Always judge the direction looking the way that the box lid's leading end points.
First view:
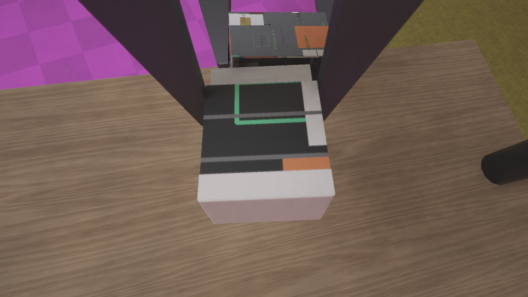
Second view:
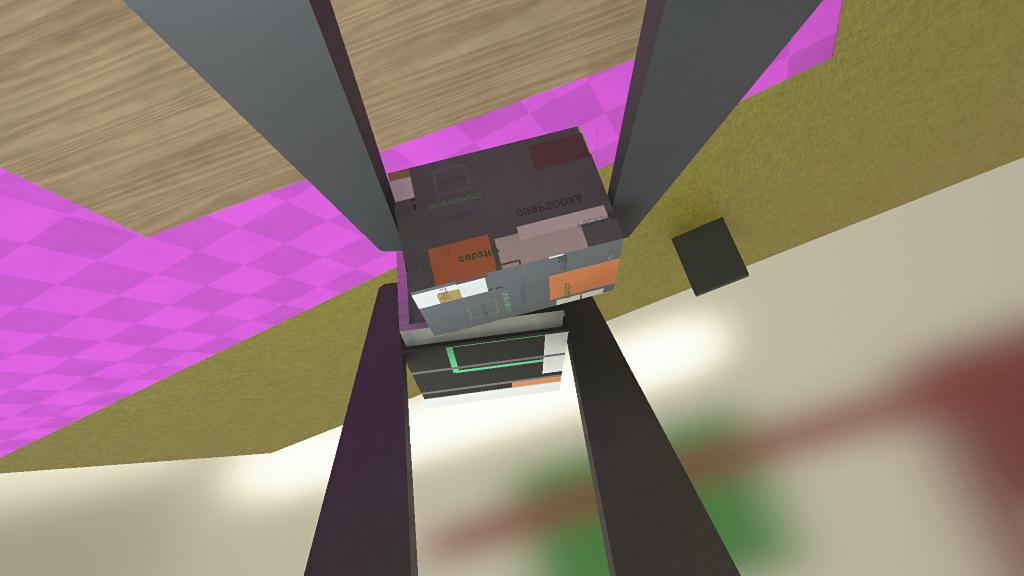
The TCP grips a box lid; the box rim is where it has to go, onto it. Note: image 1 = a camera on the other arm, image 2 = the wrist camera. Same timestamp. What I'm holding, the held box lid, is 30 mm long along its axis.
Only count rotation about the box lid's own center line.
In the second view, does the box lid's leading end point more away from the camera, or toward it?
away

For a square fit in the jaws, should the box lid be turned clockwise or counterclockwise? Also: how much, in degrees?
clockwise, 11°

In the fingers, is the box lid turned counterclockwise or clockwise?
counterclockwise
